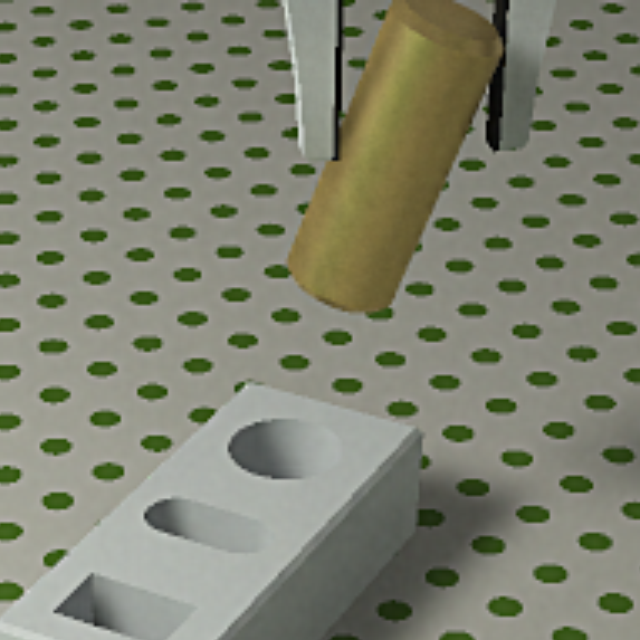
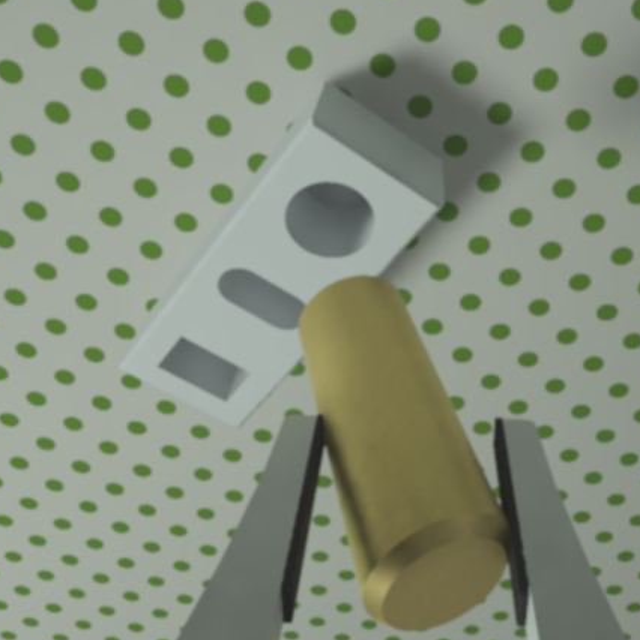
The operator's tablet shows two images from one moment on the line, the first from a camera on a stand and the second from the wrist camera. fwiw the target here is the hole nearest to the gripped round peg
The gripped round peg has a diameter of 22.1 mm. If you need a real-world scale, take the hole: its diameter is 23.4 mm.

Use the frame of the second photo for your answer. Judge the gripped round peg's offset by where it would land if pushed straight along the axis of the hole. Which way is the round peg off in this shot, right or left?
It's off to the right.
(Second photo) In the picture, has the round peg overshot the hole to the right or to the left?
It has overshot to the right.
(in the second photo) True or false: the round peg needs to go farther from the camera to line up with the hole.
True
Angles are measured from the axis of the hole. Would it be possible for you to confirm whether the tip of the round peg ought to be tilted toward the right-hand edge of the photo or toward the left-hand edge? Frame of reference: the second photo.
It ought to be tilted toward the right-hand edge.
